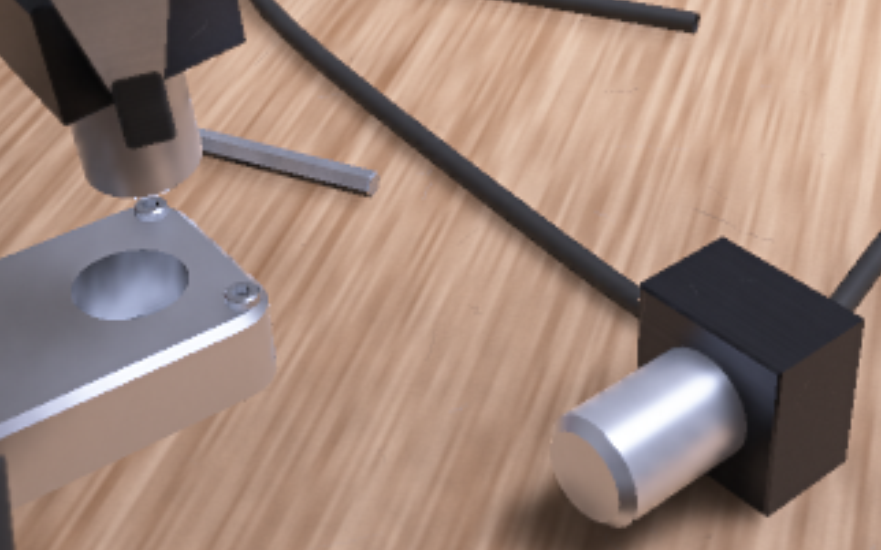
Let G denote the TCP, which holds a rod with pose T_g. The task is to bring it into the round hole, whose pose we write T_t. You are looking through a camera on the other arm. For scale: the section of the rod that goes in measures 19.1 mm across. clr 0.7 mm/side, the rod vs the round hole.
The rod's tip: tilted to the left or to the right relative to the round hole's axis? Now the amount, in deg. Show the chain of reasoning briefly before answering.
Tip at [145, 167]
10 mm back along its center line: [132, 119]
If it were straight, that would be at [136, 114]
The difference has a component of 4.6 px to the left
At about 6.5 px/mm, that's 4.6 / 6.5 = 0.7 mm
Its upper end leans asin(0.7 / 10) = 4° that way, so its tip points to the right
Answer: right, 4°
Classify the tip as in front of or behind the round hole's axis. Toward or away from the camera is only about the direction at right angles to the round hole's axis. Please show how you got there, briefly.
Tip at [145, 167], round hole at [130, 283]
Gap along the axis ≈ 28.4 mm
Pushed straight in, it lands at [169, 306]
Its miss has a component of 29.0 px toward the viewer
Scale that way ≈ 3.41 px/mm
Offset = 29.0 / 3.41 = 8.5 mm
Answer: in front
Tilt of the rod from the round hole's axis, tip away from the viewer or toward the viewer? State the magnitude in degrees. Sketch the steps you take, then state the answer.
Tip at [145, 167]
10 mm back along its center line: [132, 119]
If it were straight, that would be at [136, 114]
The difference has a component of 4.0 px toward the viewer
At about 3.2 px/mm, that's 4.0 / 3.2 = 1.2 mm
Its upper end leans asin(1.2 / 10) = 7° that way, so its tip points away from the viewer
Answer: away, 7°
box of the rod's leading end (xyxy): [98, 136, 192, 198]
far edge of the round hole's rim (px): [124, 251]
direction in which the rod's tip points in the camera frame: [0.05, 0.73, 0.68]
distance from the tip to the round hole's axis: 10.3 mm
